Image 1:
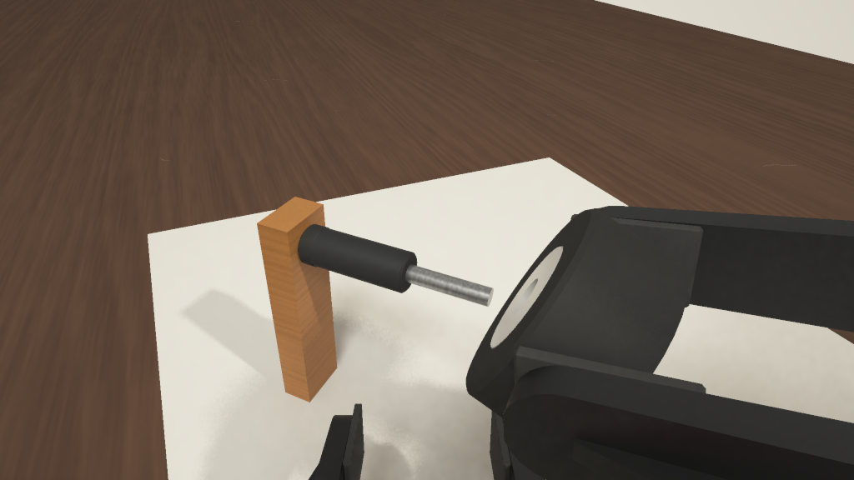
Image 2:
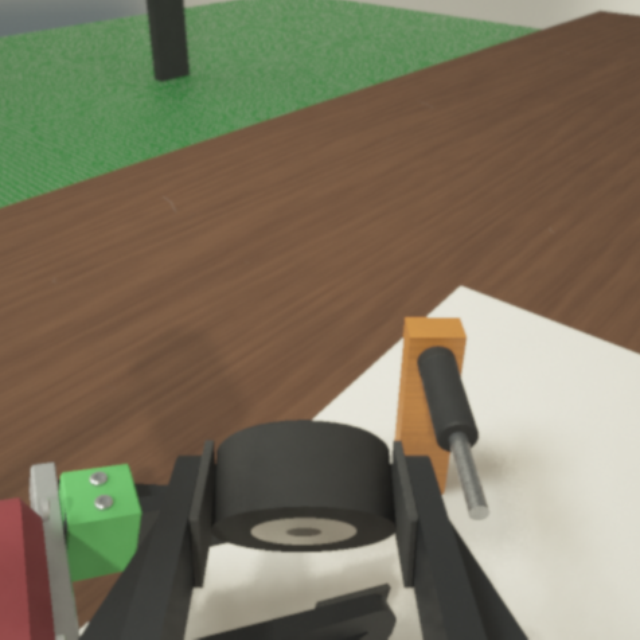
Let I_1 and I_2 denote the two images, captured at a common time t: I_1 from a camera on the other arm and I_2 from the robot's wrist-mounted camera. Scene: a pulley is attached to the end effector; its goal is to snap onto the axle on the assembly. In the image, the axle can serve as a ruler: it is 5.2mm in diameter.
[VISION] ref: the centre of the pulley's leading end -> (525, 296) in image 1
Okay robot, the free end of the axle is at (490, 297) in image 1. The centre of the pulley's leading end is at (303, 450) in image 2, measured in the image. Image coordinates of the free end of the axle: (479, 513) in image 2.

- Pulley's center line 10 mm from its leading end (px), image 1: (581, 334)
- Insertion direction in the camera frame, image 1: [-0.91, -0.25, 0.32]
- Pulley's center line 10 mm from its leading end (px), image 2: (303, 505)
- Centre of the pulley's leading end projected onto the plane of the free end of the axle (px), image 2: (302, 396)
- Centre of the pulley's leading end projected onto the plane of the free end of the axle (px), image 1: (433, 269)

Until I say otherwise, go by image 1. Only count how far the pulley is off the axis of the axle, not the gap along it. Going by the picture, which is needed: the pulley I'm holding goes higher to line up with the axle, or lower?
lower

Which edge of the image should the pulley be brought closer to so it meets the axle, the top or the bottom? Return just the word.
bottom

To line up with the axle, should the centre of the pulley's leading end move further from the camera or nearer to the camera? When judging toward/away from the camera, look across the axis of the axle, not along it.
Further

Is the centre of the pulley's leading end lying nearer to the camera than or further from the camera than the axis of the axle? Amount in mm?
Nearer, 56.4 mm

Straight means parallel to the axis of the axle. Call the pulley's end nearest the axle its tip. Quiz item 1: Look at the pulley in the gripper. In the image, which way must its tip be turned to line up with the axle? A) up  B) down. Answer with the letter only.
B

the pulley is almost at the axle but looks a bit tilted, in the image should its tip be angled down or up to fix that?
its tip should be angled down.

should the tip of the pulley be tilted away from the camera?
yes

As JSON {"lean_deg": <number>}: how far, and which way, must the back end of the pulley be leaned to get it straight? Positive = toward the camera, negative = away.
{"lean_deg": 16}

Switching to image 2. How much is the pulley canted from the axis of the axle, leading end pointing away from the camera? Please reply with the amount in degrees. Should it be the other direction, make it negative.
-24

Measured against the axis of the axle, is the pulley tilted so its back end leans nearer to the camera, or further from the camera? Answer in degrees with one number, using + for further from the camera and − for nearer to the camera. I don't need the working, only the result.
24

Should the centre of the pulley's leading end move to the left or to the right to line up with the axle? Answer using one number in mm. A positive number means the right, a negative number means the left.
34.9
